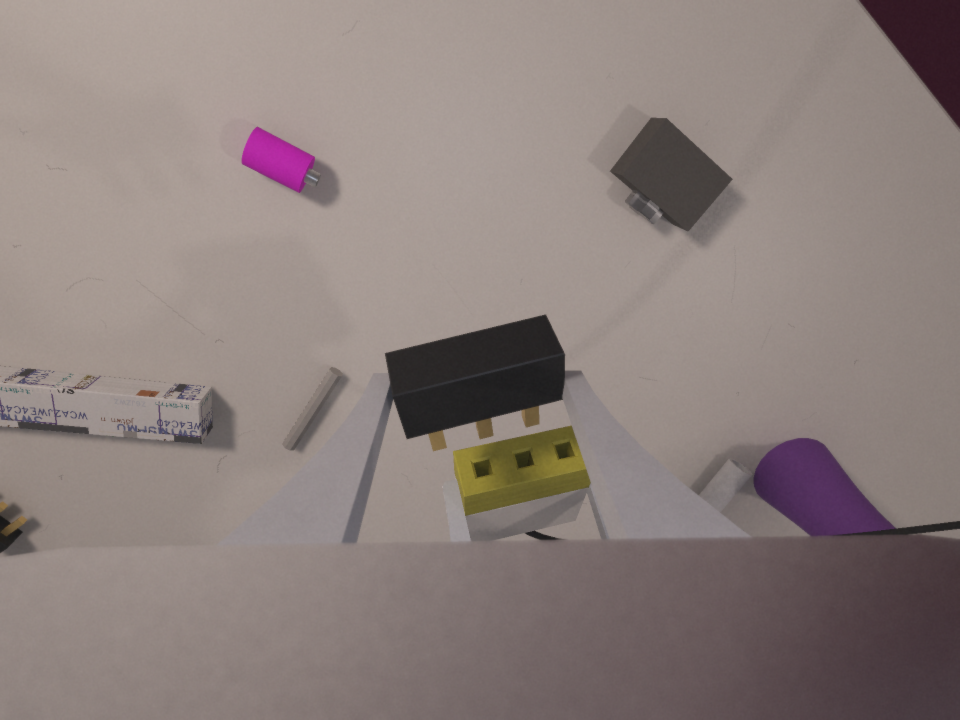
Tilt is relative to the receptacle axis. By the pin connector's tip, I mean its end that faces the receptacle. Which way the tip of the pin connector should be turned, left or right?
It should be turned to the left.

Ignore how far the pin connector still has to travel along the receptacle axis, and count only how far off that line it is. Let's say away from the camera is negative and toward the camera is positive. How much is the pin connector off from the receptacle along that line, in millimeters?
+3.6 mm

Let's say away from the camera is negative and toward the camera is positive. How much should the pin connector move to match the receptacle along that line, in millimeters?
-3.6 mm

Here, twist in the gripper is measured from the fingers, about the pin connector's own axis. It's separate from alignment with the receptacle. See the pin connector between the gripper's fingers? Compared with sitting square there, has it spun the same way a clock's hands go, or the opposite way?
It has spun the opposite way to a clock's hands, by 12°.

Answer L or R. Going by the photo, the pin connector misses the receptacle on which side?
L

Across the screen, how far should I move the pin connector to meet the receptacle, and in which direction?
11.1 mm to the right

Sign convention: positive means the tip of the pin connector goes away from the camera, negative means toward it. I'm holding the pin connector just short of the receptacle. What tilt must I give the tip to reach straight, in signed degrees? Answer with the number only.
6

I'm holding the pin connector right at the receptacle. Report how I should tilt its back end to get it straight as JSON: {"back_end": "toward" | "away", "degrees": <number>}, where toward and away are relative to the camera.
{"back_end": "toward", "degrees": 6}
